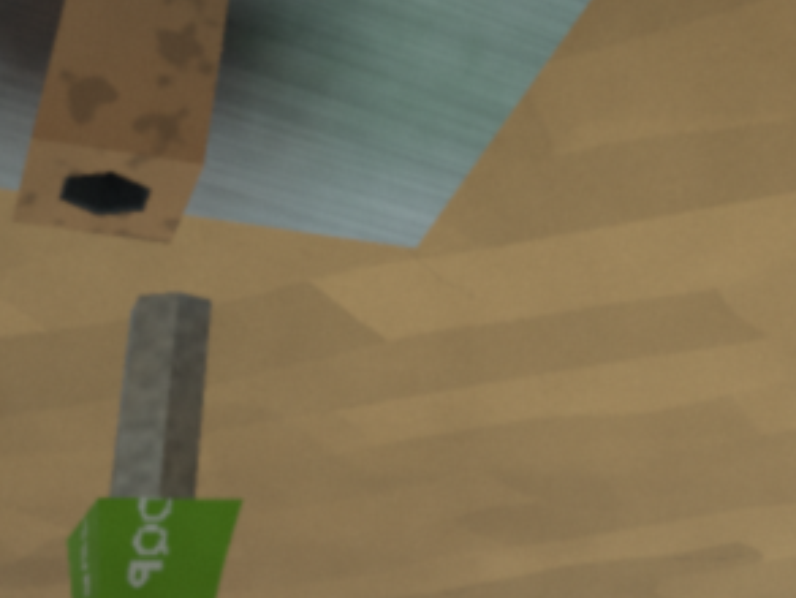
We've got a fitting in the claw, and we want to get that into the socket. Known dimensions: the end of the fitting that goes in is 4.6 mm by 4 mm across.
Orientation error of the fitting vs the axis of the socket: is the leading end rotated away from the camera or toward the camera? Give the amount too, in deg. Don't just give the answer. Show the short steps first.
If it were straight, the fitting would be seen about 67° from end-on
It's seen about 75° from end-on
Its tail end leans 75 - 67 = 8° away from the camera, so its leading end points toward the camera
So: Toward, 8 deg
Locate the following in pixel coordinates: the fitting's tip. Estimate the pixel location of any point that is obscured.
(171,303)
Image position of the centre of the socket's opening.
(105,194)
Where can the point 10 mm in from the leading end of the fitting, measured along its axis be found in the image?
(151,506)
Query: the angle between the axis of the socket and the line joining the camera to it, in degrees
63 deg
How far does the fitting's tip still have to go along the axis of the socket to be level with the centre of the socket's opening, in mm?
6.3 mm
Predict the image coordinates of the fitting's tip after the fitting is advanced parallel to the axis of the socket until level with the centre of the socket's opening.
(187,196)
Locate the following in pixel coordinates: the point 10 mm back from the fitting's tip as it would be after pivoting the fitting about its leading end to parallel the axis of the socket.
(141,499)
